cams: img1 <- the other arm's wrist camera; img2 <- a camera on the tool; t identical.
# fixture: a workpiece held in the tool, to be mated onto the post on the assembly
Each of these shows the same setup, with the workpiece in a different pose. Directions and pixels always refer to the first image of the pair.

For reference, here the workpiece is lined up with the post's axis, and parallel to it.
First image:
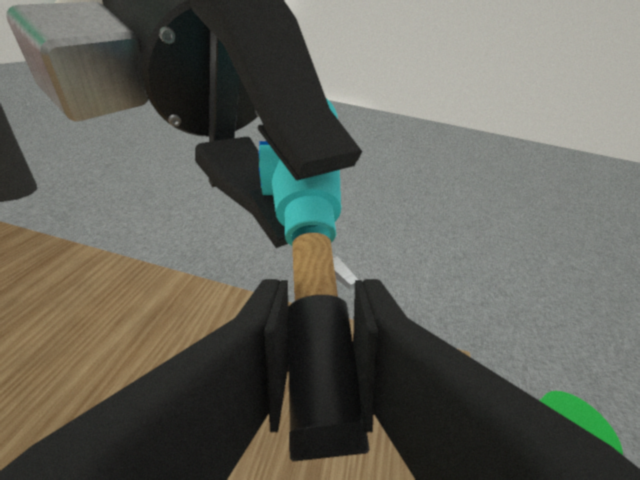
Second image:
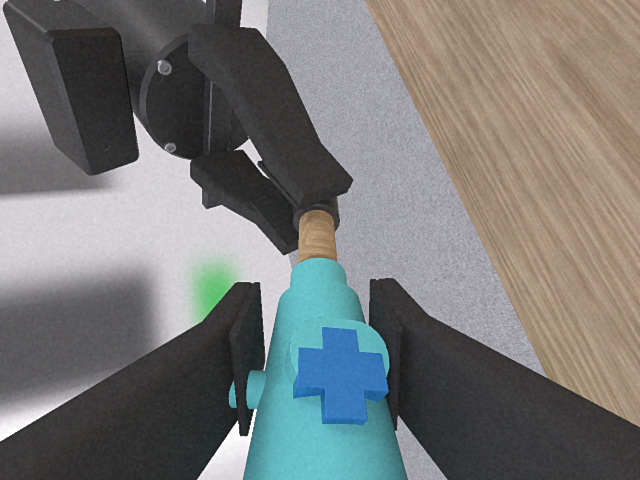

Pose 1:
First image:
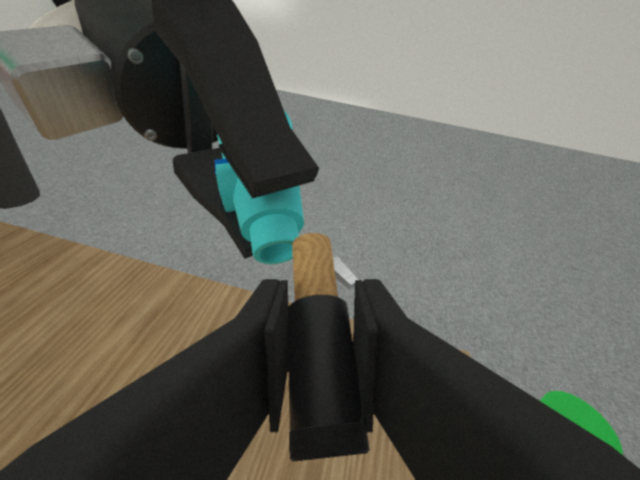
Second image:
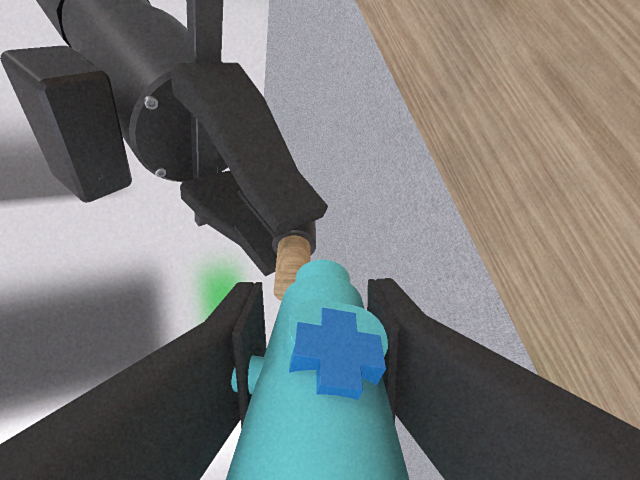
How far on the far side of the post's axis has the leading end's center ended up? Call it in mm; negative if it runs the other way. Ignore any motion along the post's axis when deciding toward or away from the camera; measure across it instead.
7.4

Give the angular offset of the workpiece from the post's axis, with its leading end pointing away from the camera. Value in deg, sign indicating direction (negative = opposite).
5
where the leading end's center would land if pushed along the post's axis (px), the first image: x=278, y=259

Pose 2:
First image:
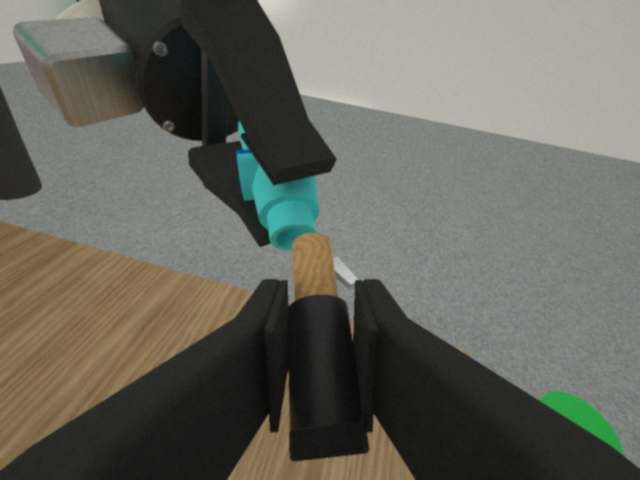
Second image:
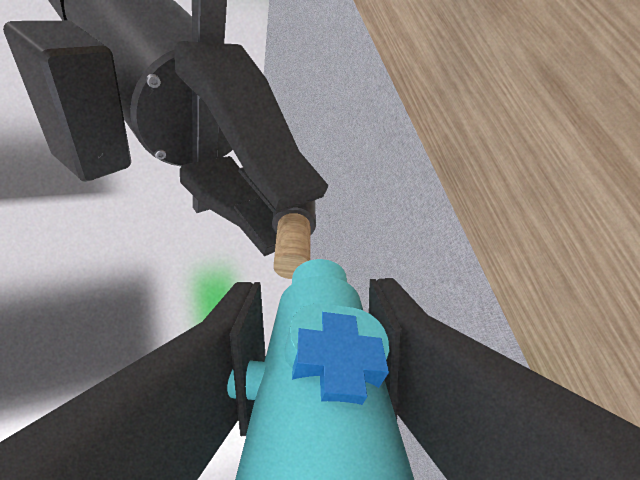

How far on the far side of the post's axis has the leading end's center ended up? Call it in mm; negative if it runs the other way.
7.2

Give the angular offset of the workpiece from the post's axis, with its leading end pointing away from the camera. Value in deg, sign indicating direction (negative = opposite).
2
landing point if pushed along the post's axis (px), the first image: x=294, y=258

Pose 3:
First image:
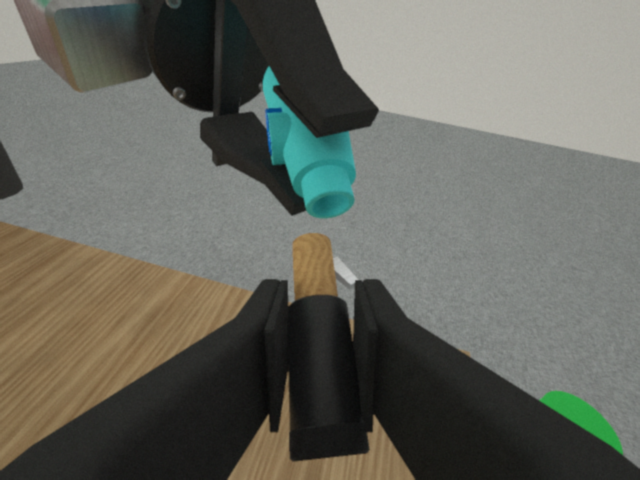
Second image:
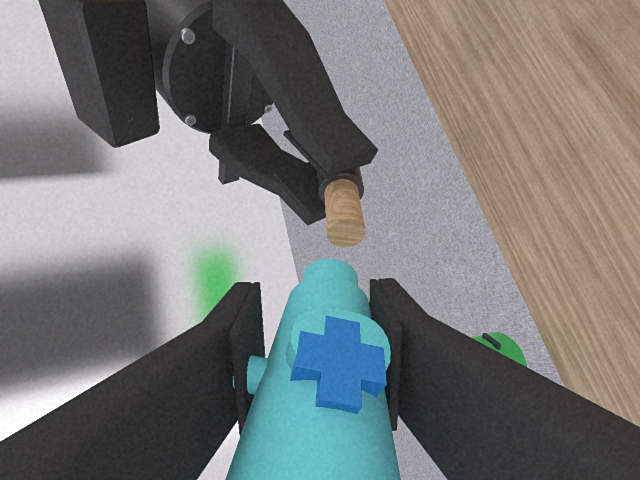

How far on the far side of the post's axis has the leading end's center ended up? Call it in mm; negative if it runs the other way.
-3.0

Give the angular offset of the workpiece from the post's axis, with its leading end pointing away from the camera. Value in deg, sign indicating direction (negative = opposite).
9
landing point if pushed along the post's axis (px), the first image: x=335, y=236

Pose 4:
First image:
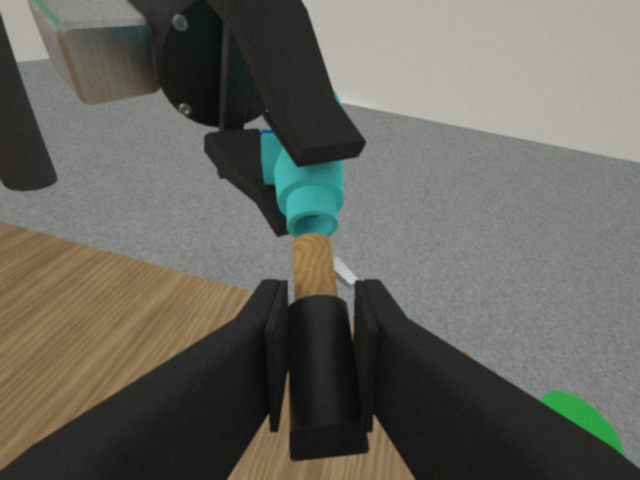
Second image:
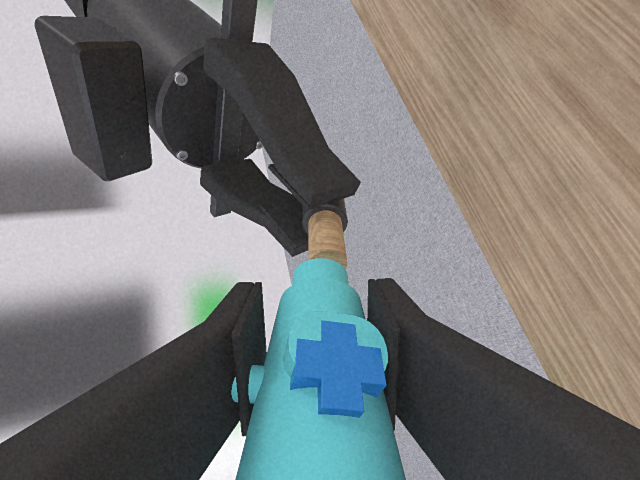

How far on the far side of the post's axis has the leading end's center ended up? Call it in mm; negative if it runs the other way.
-2.3

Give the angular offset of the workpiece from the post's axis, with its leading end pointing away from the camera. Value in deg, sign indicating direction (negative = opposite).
1
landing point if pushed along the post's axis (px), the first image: x=314, y=239

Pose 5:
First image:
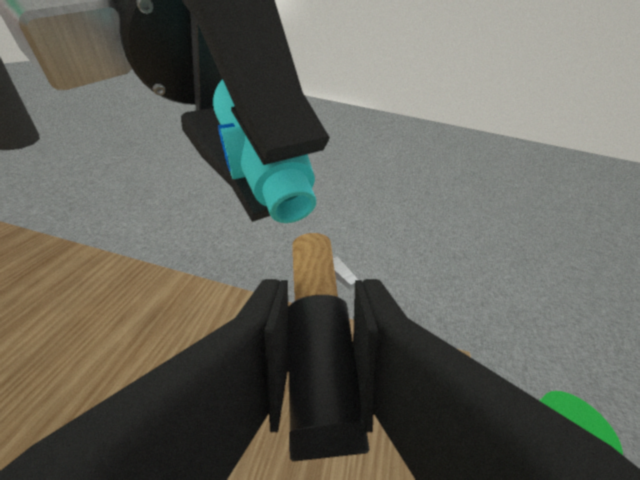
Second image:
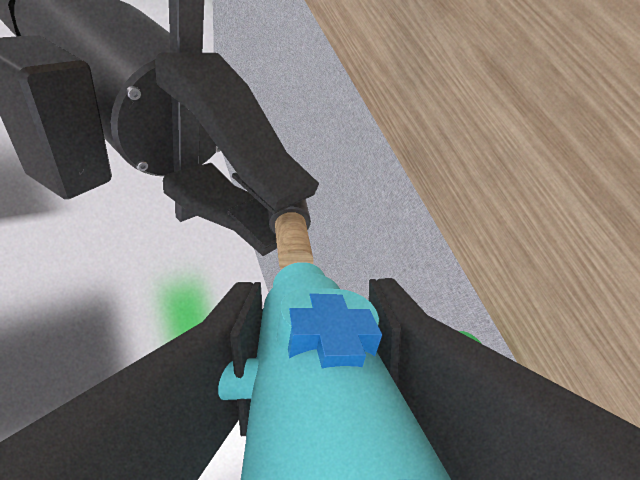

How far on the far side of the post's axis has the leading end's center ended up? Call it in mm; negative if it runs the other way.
-1.7

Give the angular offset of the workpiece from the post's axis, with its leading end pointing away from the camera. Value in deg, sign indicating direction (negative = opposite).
4
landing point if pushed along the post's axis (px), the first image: x=295, y=242
